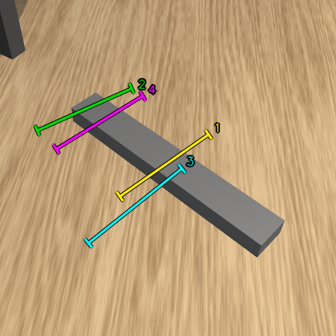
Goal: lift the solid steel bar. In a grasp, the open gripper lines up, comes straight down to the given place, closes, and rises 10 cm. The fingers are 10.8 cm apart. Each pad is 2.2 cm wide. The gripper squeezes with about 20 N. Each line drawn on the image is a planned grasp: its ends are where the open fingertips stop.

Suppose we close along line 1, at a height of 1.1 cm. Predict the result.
It's held firmly, and lifts cleanly.
